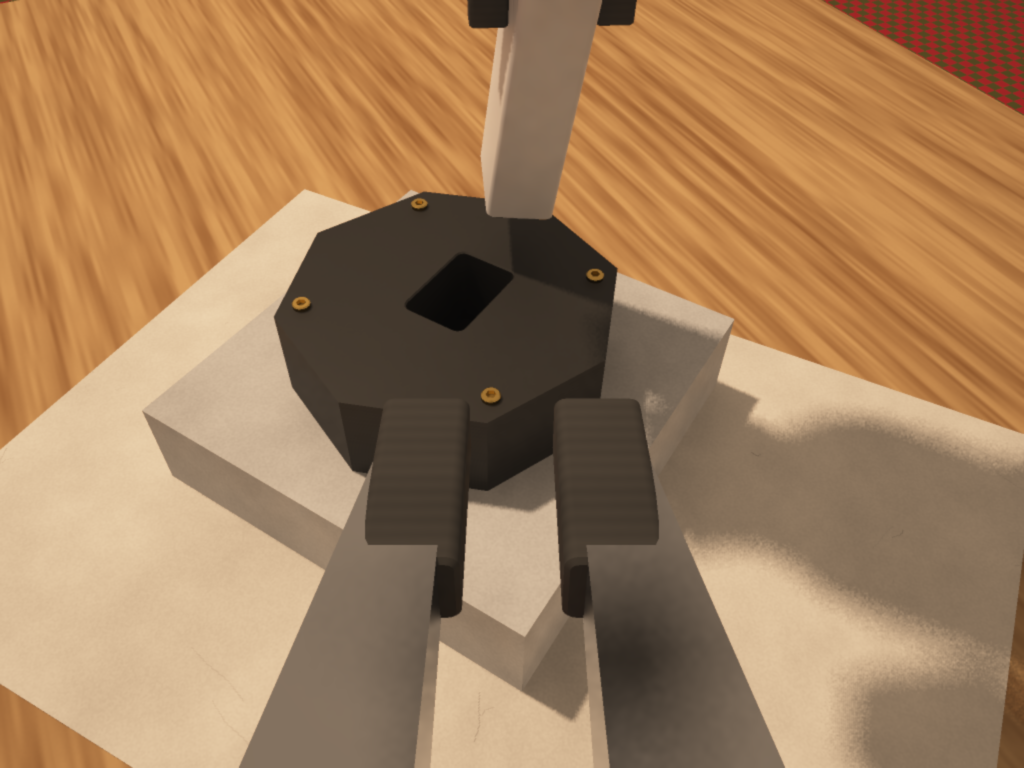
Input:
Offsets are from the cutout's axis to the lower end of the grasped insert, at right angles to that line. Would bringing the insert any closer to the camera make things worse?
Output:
No

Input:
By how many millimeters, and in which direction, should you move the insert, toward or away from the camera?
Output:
25 mm toward the camera

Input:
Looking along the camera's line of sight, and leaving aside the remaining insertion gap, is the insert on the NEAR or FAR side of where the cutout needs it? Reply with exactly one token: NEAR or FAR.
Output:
FAR

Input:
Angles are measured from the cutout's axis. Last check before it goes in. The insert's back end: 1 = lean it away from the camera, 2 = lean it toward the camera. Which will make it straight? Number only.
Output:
1

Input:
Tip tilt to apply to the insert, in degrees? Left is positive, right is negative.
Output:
-7°

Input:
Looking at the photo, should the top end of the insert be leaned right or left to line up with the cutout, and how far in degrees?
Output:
Left, 7°

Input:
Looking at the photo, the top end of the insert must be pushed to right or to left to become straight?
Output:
left

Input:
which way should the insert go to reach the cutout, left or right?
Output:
left

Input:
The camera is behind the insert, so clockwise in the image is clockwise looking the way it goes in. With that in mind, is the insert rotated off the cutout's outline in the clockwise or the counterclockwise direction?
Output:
It's rotated off in the counterclockwise direction.

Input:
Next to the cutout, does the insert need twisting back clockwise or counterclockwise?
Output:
clockwise
